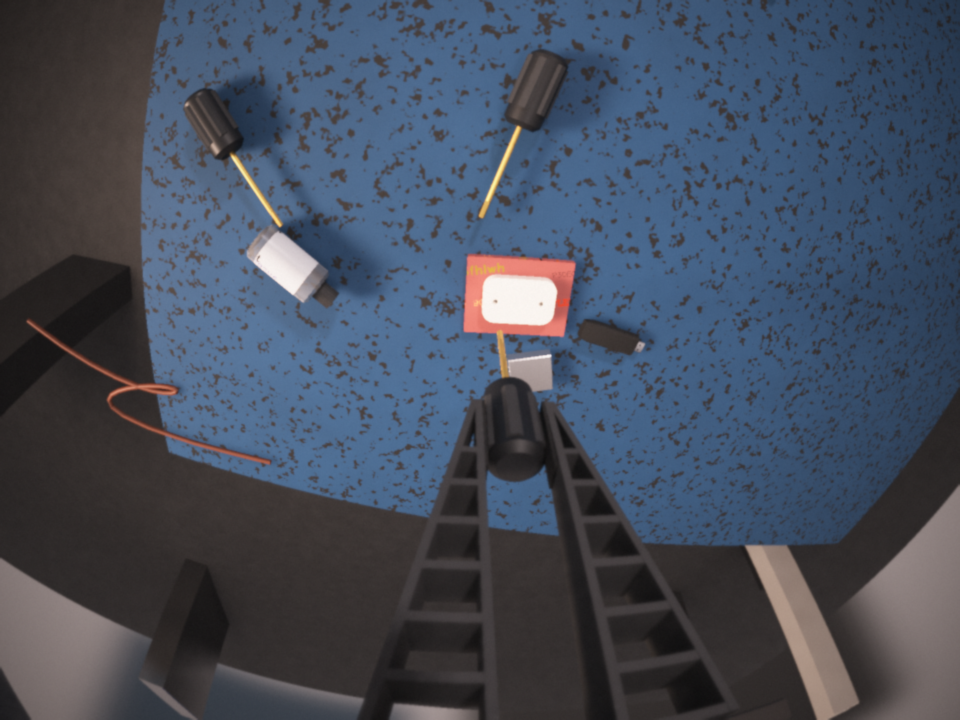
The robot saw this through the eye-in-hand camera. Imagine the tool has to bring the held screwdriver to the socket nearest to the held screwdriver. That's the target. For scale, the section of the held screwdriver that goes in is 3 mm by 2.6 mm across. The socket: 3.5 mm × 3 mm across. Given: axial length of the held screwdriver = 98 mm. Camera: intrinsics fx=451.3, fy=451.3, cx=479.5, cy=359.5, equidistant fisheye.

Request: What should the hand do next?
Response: It's lined up and straight, so guide it straight in.

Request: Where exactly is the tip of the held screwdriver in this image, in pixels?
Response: (499, 332)

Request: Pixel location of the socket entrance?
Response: (495, 302)

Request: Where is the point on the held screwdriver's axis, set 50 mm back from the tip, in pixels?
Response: (506, 387)

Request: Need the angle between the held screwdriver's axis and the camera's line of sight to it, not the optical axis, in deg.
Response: 28°

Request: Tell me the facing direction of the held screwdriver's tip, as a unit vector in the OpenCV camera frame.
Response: [-0.02, -0.52, 0.85]

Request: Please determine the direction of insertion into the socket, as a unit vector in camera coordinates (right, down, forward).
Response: [-0.02, -0.52, 0.85]

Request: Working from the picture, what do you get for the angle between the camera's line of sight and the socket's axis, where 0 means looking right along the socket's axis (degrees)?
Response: 24°

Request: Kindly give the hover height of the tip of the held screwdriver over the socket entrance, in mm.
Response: 38.6 mm

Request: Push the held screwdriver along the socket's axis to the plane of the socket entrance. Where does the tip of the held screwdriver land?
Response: (495, 301)

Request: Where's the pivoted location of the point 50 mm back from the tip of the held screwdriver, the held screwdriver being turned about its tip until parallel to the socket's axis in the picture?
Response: (506, 387)
